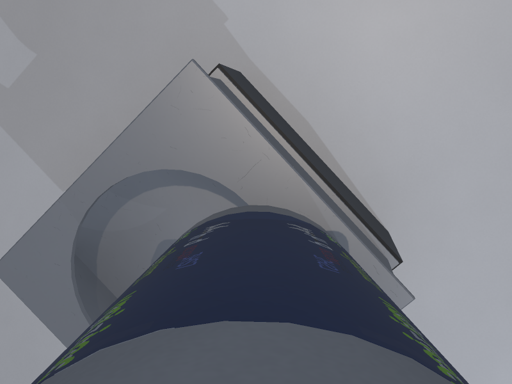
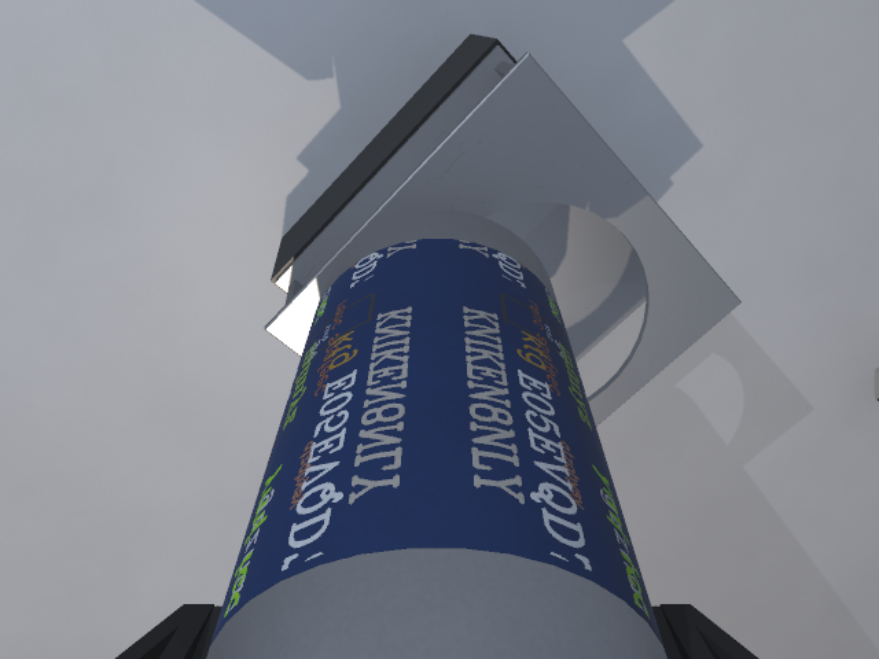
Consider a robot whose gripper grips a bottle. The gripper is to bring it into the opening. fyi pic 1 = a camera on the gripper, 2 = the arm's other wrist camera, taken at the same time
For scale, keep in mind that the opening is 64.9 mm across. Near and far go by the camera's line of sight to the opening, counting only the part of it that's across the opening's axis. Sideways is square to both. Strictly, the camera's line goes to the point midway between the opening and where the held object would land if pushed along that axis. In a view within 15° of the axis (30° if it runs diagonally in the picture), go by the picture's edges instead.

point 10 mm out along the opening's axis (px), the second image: [543, 336]
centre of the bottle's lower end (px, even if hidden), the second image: [438, 316]
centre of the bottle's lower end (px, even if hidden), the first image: [256, 308]
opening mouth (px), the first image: [172, 276]
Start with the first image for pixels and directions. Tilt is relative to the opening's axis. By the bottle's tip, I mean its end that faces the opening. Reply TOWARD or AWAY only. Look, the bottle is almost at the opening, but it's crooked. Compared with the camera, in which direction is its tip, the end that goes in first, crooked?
AWAY
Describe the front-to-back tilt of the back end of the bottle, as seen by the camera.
Leaning toward the camera
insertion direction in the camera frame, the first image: [0.14, -0.17, 0.98]
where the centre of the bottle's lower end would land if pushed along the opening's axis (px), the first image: [259, 300]
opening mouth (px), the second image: [533, 320]
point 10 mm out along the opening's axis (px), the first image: [161, 288]
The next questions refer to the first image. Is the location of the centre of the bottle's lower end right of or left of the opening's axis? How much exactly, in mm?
right, 25.8 mm
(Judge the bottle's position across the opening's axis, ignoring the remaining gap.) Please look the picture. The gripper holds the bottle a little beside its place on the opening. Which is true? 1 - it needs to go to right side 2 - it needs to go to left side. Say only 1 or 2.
2
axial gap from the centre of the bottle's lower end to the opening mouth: 6.0 mm
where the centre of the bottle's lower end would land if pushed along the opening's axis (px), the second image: [435, 307]
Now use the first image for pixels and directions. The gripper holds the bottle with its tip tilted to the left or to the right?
The tip is tilted to the left.
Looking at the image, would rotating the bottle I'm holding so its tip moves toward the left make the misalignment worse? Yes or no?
Yes
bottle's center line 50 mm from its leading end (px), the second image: [437, 448]
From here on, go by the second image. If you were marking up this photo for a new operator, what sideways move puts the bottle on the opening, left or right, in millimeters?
Right, 22.0 mm
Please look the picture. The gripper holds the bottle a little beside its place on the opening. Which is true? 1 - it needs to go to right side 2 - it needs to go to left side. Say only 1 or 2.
1
